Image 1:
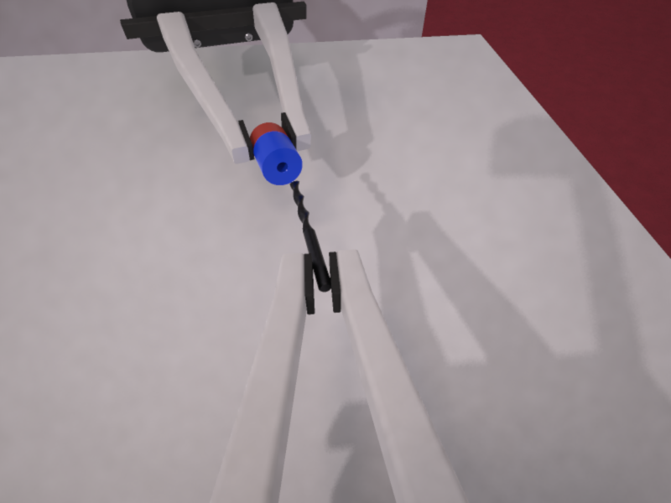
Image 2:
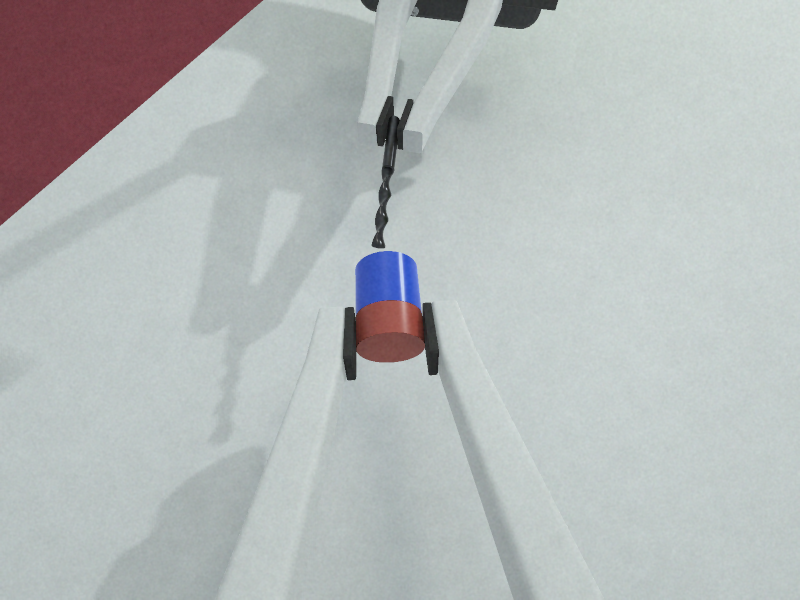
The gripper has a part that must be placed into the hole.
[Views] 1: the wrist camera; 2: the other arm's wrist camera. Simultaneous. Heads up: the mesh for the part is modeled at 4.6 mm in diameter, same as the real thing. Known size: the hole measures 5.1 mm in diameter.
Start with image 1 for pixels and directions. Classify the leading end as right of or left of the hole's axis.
right

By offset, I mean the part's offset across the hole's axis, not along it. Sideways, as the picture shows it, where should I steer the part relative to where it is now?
Further left

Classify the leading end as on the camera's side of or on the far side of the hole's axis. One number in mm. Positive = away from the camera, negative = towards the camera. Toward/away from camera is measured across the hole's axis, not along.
2.4

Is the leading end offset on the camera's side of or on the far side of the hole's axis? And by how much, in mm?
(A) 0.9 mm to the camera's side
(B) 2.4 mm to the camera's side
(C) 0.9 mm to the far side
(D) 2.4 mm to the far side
D

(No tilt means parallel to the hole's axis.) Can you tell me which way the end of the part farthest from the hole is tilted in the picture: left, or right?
Left

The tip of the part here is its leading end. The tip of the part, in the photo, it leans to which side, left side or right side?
right

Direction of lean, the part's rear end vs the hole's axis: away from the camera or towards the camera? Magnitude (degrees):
towards, 4 deg

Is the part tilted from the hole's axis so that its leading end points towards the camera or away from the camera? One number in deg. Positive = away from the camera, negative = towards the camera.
4

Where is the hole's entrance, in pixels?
[282, 167]

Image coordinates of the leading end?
[294, 183]

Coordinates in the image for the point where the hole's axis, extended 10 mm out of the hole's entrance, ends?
[289, 179]

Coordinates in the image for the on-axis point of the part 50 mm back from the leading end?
[317, 261]

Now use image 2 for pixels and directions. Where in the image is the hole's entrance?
[386, 270]

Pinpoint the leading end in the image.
[378, 246]

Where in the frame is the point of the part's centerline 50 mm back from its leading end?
[391, 141]

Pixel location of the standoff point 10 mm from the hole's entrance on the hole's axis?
[384, 245]

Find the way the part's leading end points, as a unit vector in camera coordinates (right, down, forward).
[-0.08, 0.87, -0.49]

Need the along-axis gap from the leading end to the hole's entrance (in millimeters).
11.1 mm

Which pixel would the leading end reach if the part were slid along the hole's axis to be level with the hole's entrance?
[379, 274]

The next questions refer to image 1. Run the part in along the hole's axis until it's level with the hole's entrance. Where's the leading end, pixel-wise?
[287, 170]
